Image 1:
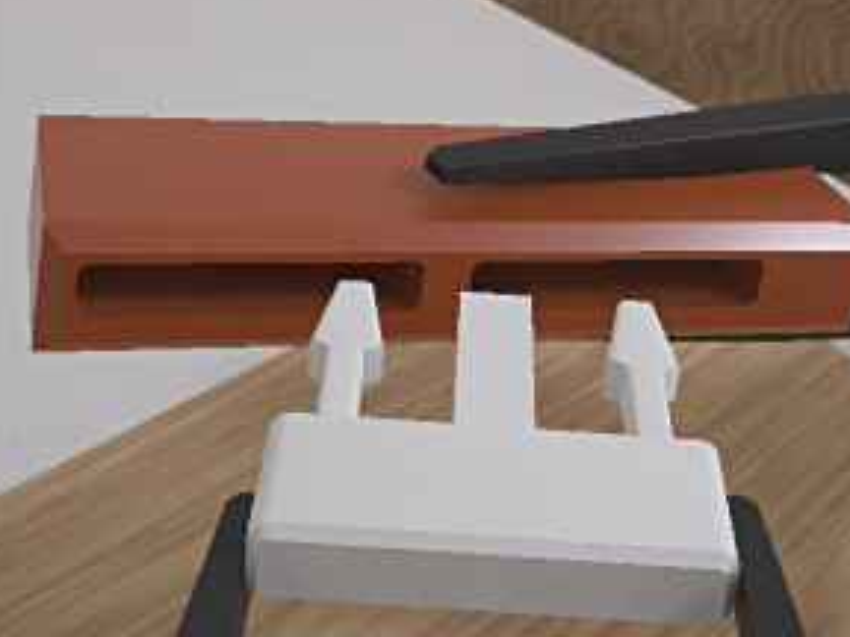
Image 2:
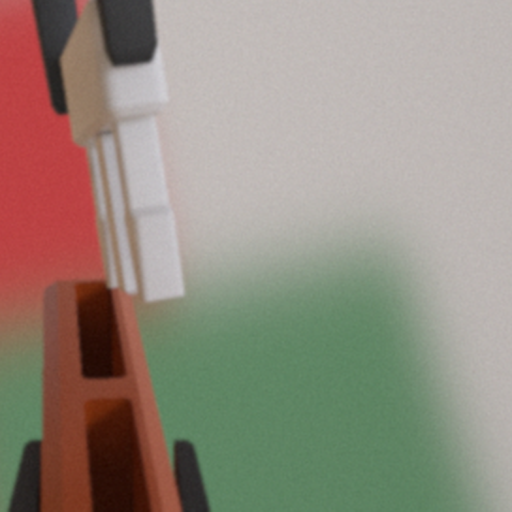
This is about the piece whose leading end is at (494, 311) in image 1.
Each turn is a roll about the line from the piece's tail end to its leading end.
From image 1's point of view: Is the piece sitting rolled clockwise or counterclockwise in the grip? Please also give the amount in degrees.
4° clockwise
